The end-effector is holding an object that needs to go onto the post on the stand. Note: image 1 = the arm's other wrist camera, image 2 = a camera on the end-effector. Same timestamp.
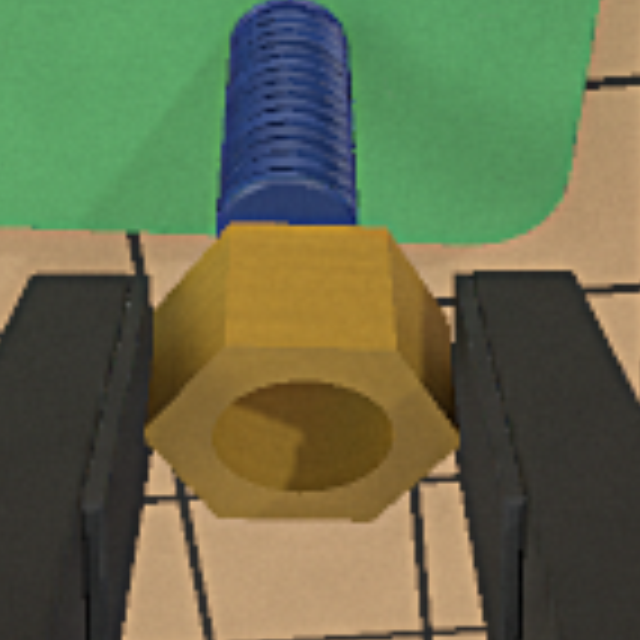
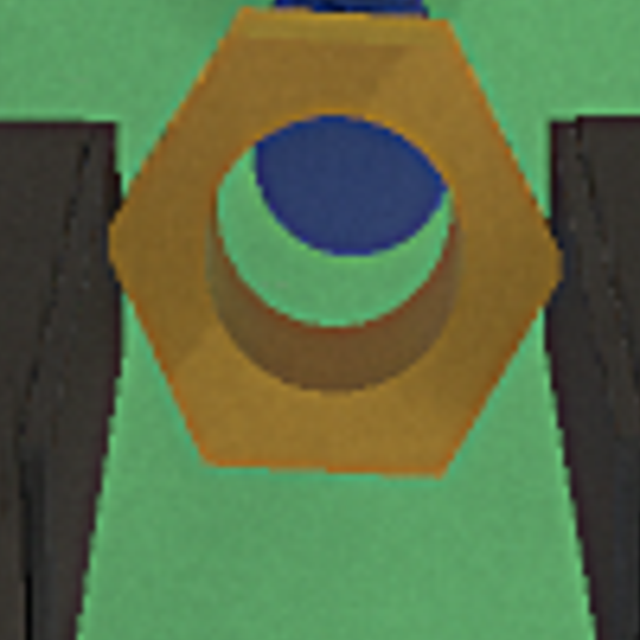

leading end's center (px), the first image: (301, 310)
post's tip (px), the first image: (287, 237)
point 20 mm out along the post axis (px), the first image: (285, 455)
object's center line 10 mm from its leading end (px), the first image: (302, 435)
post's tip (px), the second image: (353, 156)
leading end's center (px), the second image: (334, 200)
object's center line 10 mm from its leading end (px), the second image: (334, 251)
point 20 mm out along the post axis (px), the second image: (358, 301)
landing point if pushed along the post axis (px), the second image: (334, 153)
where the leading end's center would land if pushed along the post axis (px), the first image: (301, 238)
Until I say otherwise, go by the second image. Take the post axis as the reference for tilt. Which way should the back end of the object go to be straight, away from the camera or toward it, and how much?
Away from the camera, 6 degrees.
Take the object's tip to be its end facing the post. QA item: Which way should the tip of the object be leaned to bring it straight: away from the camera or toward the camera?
The tip should be leaned 6° toward the camera.
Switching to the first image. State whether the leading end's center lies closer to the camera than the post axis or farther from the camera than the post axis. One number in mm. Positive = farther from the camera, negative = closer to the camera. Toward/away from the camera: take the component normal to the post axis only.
0.2
